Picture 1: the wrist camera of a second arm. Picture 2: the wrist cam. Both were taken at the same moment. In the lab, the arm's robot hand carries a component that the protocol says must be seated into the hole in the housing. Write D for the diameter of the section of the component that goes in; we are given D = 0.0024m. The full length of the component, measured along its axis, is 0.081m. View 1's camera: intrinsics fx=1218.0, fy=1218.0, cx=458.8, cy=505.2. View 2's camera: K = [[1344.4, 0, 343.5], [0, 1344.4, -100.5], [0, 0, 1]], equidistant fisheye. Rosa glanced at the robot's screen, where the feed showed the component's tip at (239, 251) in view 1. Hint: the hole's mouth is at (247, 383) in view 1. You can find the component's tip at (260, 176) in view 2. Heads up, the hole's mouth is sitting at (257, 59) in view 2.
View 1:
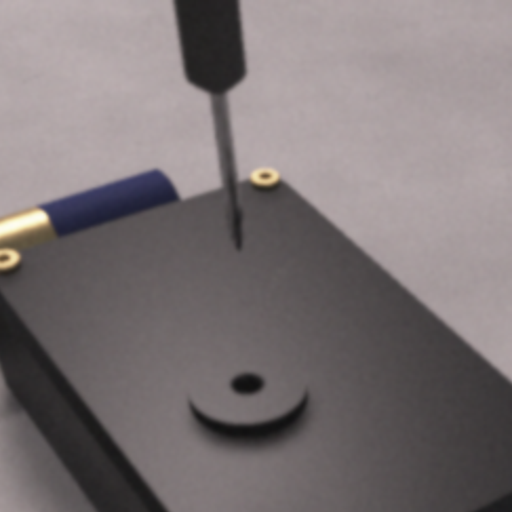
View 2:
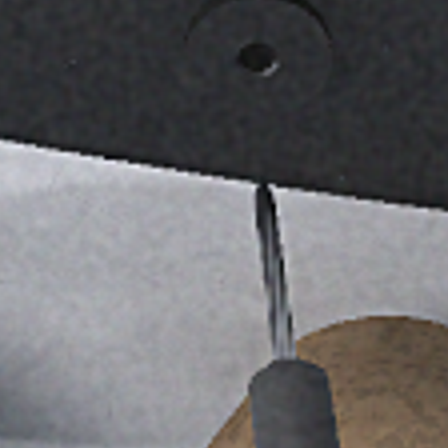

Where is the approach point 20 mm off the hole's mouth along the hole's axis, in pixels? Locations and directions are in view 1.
(237, 282)

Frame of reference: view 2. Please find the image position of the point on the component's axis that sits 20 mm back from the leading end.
(278, 309)

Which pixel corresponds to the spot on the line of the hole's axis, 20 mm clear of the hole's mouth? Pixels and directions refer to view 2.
(260, 154)

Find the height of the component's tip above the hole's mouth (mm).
25.3

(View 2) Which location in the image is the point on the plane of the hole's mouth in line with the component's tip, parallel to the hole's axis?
(257, 54)

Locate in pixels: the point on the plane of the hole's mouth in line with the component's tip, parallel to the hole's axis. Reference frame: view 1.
(251, 381)

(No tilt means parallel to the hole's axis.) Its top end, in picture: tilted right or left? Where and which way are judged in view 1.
left

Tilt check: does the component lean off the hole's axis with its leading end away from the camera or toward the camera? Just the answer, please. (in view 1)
Away

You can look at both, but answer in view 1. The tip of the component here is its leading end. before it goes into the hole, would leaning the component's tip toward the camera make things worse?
no

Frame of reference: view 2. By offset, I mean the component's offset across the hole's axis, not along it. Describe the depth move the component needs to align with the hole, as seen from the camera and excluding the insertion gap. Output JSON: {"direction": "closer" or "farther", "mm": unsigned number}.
{"direction": "farther", "mm": 0.9}

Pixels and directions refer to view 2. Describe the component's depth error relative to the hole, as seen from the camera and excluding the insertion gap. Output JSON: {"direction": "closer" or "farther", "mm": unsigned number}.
{"direction": "closer", "mm": 0.9}
